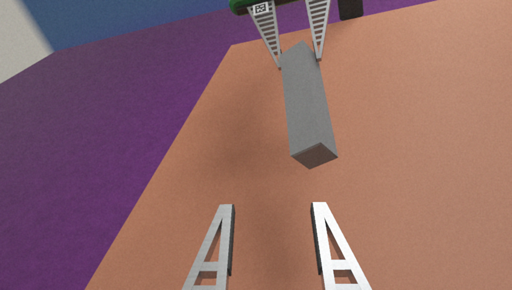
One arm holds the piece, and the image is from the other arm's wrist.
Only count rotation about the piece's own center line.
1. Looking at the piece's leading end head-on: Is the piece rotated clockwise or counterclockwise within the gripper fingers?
counterclockwise
